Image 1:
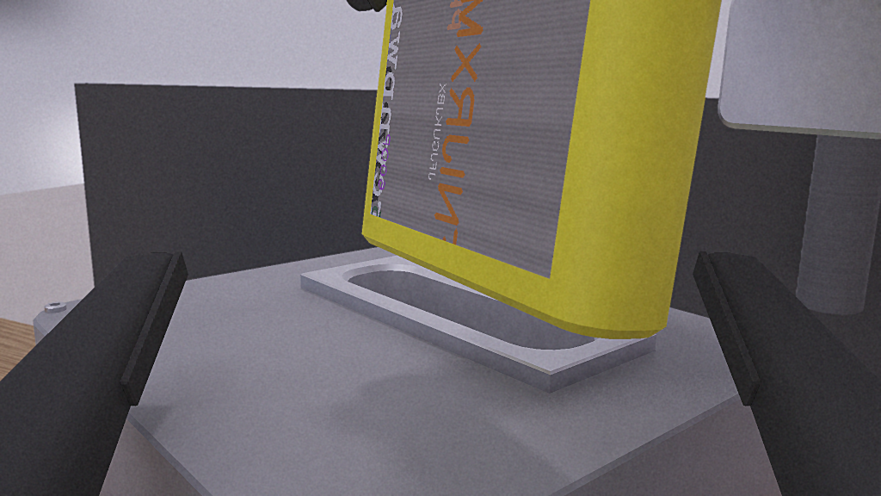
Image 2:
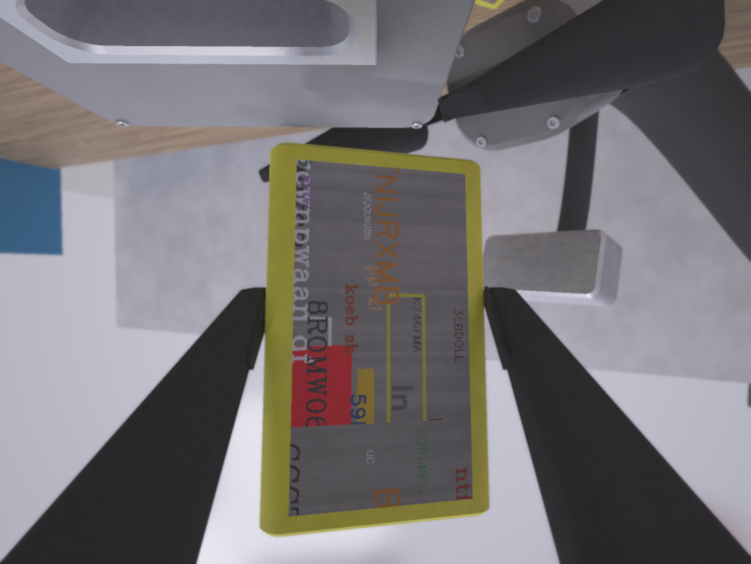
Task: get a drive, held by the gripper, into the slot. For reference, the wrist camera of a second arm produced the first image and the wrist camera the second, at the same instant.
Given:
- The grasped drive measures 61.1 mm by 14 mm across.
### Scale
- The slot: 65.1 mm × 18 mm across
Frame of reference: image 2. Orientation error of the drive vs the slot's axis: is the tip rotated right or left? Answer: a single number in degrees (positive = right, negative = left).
1

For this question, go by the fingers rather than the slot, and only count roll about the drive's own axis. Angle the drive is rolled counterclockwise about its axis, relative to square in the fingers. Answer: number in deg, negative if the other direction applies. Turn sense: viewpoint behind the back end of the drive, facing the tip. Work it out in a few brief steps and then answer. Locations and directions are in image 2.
Across its tip, its midline runs from [275, 150] to [472, 168]
Square in the fingers, that would run from [278, 159] to [479, 159]
So it's rolled about 12° clockwise
So: -12

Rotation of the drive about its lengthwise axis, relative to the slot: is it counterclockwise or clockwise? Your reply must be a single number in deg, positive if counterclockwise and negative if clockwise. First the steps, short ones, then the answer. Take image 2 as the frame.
Across its tip, its midline runs from [275, 150] to [472, 168]
Matched to the slot, that would run from [278, 159] to [479, 159]
So it's rolled about 12° clockwise
So: -12

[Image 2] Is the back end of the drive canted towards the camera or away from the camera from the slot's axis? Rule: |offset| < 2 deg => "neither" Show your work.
If it were straight, the drive would be seen about 75° from end-on
It's seen about 67° from end-on
Its back end leans 75 - 67 = 8° towards the camera, so its tip points away from the camera
So: towards

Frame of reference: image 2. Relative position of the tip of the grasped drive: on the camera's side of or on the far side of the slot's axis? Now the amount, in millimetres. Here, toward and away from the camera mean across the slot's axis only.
23.4 mm to the far side

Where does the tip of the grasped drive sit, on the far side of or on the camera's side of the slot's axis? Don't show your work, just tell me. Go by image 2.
far side
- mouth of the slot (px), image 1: [457, 299]
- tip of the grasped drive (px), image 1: [481, 277]
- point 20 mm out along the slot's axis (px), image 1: [458, 204]
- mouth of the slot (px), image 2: [195, 29]
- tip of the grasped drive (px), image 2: [379, 159]
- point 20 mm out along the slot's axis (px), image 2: [196, 125]
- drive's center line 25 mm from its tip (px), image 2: [379, 244]
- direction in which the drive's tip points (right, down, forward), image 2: [0.00, -0.99, 0.11]
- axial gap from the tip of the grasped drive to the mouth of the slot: 18.6 mm
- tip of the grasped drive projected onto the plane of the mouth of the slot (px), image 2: [379, 94]
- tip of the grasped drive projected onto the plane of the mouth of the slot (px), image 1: [478, 402]
